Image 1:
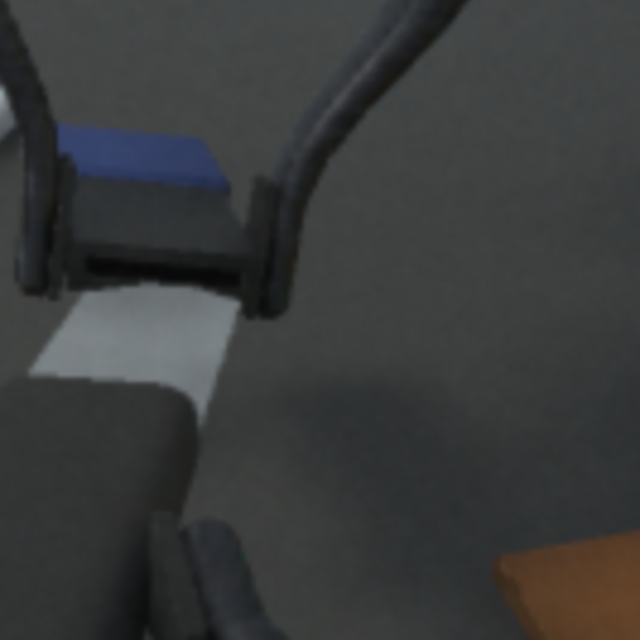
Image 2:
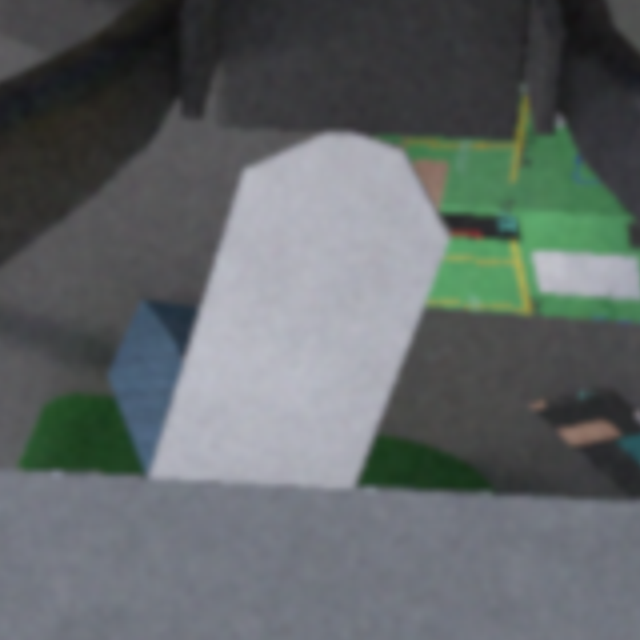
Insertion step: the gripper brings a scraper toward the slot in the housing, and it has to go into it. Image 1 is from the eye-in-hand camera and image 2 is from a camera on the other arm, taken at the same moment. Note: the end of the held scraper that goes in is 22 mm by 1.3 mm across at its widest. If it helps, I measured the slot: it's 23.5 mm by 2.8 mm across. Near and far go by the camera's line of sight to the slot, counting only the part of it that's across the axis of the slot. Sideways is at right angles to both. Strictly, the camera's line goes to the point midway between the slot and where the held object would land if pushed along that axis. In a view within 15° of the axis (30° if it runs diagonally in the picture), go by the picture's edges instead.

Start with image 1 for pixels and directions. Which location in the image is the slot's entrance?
[164, 274]
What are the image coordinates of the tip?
[168, 287]
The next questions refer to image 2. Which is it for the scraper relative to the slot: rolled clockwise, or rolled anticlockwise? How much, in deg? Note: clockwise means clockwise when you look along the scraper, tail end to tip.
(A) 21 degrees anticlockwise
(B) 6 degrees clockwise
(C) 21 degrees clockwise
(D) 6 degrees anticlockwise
D
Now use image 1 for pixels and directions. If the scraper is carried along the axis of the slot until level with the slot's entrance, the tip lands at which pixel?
[165, 279]
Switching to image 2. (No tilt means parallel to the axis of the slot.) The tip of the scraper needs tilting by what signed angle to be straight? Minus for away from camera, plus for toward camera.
+3°
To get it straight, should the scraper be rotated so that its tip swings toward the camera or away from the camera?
Toward the camera
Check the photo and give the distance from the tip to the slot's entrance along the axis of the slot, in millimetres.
4 mm
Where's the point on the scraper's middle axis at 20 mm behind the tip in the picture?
[316, 291]
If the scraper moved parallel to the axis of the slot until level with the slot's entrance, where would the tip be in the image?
[370, 105]
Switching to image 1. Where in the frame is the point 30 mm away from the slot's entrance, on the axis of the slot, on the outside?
[191, 344]
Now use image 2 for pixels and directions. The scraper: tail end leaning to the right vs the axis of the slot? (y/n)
No
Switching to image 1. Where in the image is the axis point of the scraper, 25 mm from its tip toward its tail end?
[145, 333]
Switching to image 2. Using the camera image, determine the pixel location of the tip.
[369, 137]
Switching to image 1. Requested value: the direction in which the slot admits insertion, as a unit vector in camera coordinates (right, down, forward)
[-0.02, -0.37, 0.93]
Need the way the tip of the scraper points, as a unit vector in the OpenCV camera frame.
[0.22, -0.29, 0.93]
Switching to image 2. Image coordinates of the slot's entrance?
[368, 110]
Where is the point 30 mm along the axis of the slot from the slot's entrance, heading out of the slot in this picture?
[358, 340]
